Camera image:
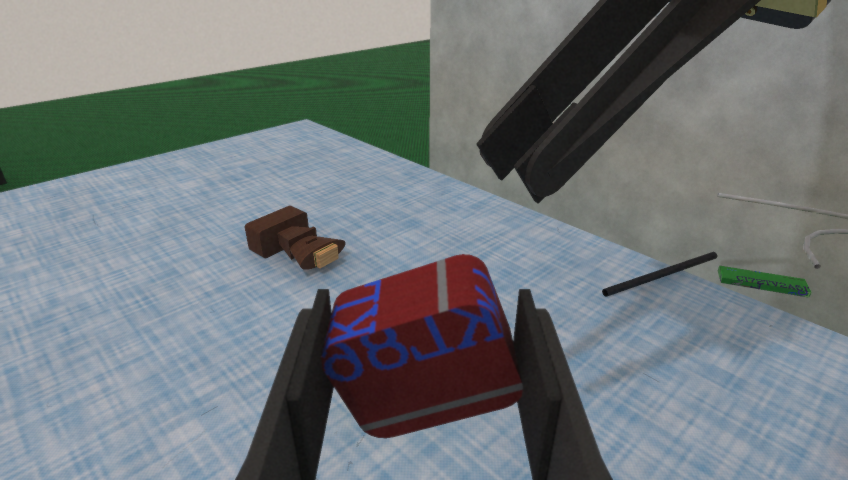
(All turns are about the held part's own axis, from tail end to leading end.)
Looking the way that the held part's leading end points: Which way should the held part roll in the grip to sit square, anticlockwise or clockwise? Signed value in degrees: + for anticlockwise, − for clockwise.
-21

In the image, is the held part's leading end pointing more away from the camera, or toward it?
away
